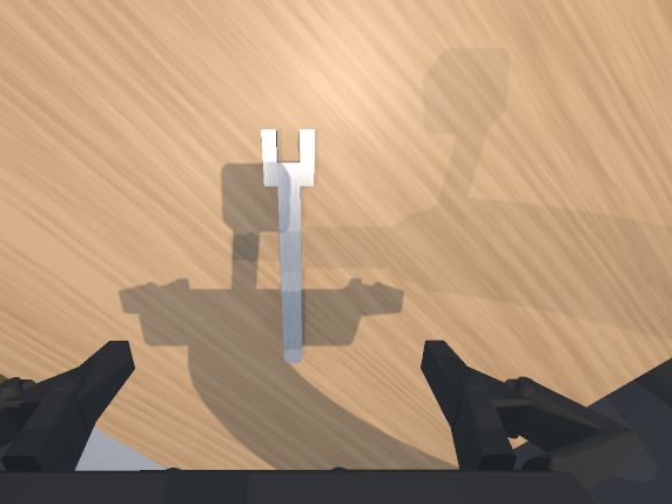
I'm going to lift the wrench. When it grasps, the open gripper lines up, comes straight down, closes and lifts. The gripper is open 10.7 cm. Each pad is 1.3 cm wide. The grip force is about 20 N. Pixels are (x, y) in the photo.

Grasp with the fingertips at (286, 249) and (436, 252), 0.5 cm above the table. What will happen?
A finger hits the wrench on the way in.
